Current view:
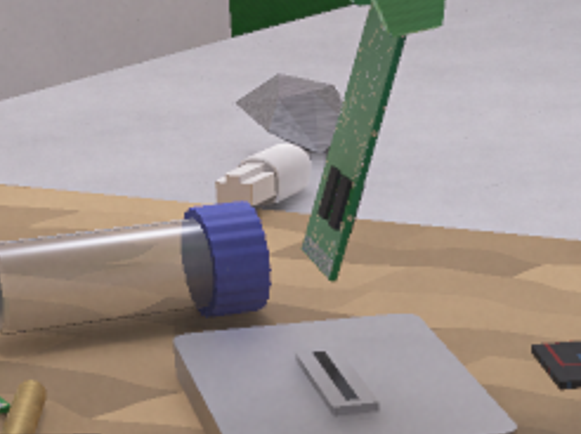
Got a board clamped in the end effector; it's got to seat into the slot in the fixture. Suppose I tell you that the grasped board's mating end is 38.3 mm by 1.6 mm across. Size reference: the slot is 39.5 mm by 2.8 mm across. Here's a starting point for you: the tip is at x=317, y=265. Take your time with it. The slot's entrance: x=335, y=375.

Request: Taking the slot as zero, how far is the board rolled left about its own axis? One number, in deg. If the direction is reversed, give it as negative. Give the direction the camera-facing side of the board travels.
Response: 2

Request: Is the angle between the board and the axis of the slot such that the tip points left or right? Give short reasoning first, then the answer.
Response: Tip at x=317, y=265
50 mm back along its center line: x=383, y=37
If it were straight, that would be at x=302, y=29
The difference has a component of 80.4 px right
At about 4.88 px/mm, that's 80.4 / 4.88 = 16.5 mm
Its back end leans asin(16.5 / 50) = 19° that way, so its tip points left
Answer: left

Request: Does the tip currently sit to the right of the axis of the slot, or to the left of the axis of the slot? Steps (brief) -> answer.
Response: Tip at x=317, y=265, slot at x=335, y=375
Gap along the axis ≈ 22.7 mm
Pushed straight in, it lands at x=324, y=368
Its miss has a component of 9.9 px left
Scale that way ≈ 4.74 px/mm
Offset = 9.9 / 4.74 = 2.1 mm
Answer: left

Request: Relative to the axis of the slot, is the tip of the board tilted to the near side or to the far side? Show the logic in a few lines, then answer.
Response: If it were straight, the board would be seen about 76° from end-on
It's seen about 83° from end-on
Its back end leans 83 - 76 = 7° to the far side, so its tip points to the near side
Answer: near side

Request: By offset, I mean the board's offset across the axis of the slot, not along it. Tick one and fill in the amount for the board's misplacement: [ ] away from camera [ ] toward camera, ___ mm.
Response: Away from camera, 5.6 mm

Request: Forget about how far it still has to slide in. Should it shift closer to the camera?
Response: Yes
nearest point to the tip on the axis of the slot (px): x=328, y=271
